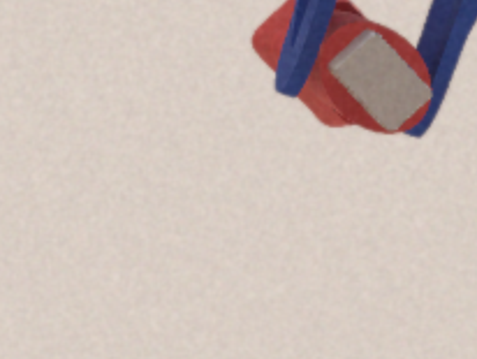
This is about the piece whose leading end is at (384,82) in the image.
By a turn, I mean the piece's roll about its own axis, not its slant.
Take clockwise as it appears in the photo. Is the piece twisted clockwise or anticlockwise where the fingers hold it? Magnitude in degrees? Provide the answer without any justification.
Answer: 28° clockwise

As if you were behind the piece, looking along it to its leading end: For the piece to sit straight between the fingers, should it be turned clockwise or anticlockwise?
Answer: Clockwise

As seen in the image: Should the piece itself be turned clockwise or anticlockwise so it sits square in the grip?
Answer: Anticlockwise
